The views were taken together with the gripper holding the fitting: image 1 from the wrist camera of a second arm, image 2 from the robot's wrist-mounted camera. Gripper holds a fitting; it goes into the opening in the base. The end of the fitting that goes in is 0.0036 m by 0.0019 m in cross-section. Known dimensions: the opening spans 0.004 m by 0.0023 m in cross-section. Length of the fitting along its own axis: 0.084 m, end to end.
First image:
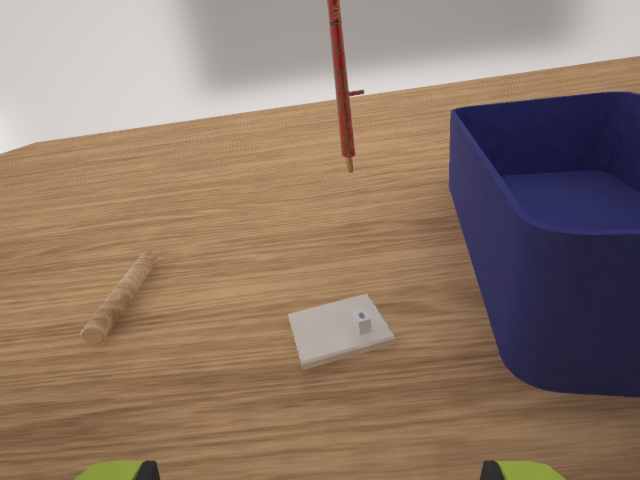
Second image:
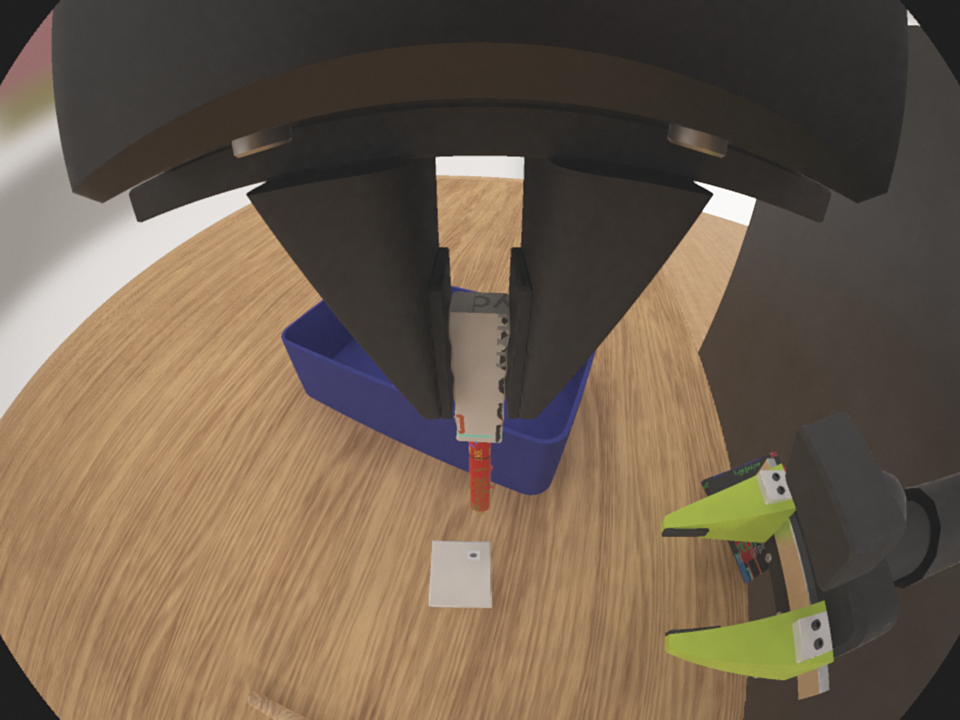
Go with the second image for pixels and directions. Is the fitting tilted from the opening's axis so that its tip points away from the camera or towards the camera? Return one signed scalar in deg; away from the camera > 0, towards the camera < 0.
0
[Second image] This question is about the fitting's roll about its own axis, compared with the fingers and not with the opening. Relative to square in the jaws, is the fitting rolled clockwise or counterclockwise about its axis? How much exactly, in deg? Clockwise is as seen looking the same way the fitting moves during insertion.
Hard to tell from this view: somewhere between 24 degrees clockwise and 9 degrees counterclockwise. I'd look again from closer, or from another side.
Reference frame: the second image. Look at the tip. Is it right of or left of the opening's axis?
right
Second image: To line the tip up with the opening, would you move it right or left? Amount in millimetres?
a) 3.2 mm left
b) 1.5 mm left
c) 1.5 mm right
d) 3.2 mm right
a
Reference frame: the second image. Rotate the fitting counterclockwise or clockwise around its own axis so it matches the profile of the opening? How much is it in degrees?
Unclear from this view: probably between 0 degrees and 32 degrees counterclockwise. I'd look again from closer, or from another side.
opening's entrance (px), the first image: (361, 315)
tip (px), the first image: (350, 171)
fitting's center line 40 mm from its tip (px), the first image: (334, 18)
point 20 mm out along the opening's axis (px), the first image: (357, 270)
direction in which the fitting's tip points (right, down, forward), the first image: [0.13, 0.88, 0.45]
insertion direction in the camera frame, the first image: [0.13, 0.88, 0.45]
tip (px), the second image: (479, 512)
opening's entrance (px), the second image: (473, 555)
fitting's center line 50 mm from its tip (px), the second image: (479, 427)
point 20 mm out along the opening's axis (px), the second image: (472, 543)
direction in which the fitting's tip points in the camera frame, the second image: [0.00, 0.74, 0.67]
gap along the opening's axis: 56.8 mm
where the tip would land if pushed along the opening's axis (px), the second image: (479, 554)
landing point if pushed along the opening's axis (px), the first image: (365, 320)
